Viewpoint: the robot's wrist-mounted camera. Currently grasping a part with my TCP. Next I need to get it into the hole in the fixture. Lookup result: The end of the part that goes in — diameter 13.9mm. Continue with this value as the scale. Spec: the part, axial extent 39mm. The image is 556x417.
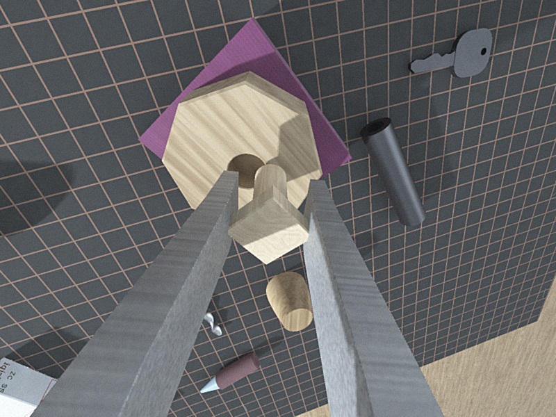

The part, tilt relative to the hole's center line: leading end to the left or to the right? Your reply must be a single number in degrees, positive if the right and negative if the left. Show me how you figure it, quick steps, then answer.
Leading end at (270, 176)
30 mm back along its center line: (269, 218)
If it were straight, that would be at (269, 218)
The difference has a component of 0.6 px to the right
At about 2.78 px/mm, that's 0.6 / 2.78 = 0.2 mm
Its rear end leans asin(0.2 / 30) = 0° that way
Answer: 0

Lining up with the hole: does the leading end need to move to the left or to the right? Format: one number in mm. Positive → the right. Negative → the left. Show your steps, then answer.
Leading end at (270, 176), hole at (247, 172)
Gap along the axis ≈ 1.9 mm
Pushed straight in, it lands at (270, 174)
Its miss has a component of 23.5 px to the right
Scale that way ≈ 2.21 px/mm
Offset = 23.5 / 2.21 = 10.6 mm
Answer: -10.6
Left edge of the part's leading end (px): (258, 175)
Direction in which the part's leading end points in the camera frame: [-0.01, -0.60, 0.80]
